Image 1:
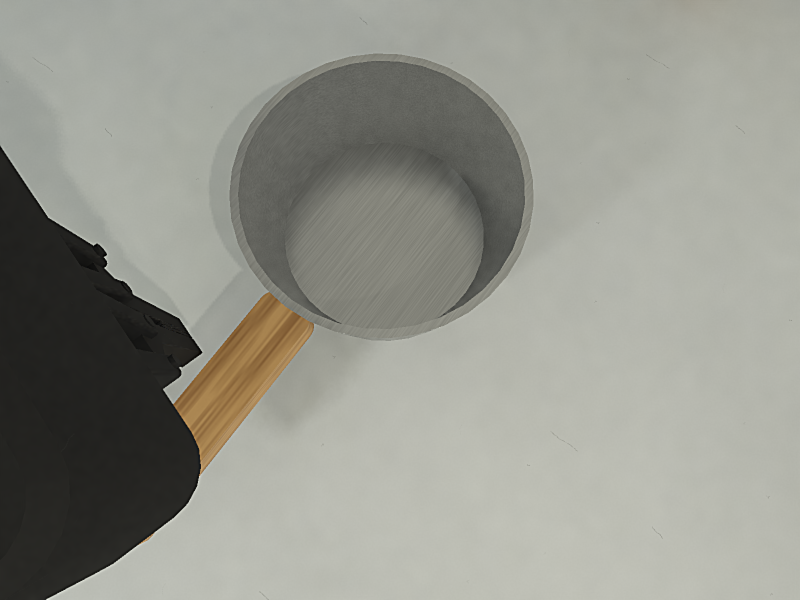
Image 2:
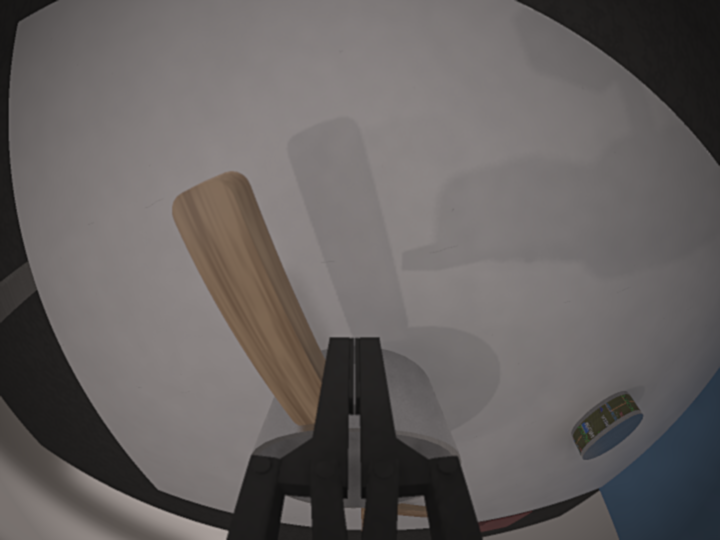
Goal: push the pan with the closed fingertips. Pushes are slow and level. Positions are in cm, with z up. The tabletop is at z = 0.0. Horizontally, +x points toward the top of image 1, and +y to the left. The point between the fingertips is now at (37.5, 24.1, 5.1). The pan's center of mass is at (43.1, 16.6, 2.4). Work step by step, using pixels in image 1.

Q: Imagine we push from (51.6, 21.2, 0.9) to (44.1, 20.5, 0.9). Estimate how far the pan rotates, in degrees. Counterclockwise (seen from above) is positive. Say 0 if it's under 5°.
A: Center of mass: (374, 231)
Path: (290, 86) to (296, 221)
Looking along the push, its line passes 3.8 cm right of the center of mass.
Pushing on the right turns it counterclockwise.
Answer: 26
